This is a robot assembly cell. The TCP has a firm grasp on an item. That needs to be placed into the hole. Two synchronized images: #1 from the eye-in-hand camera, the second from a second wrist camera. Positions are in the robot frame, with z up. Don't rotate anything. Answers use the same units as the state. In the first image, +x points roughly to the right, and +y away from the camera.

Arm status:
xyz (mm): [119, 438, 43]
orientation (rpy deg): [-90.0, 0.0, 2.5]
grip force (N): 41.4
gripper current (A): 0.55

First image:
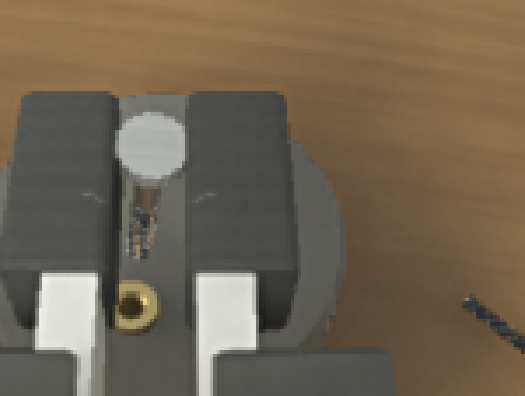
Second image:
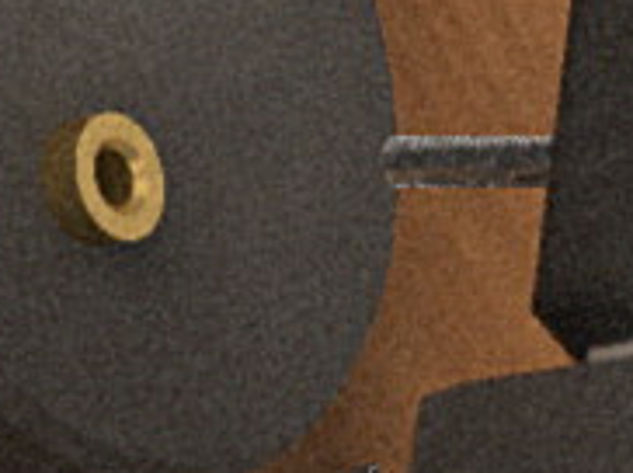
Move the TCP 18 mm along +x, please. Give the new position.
[137, 438, 43]
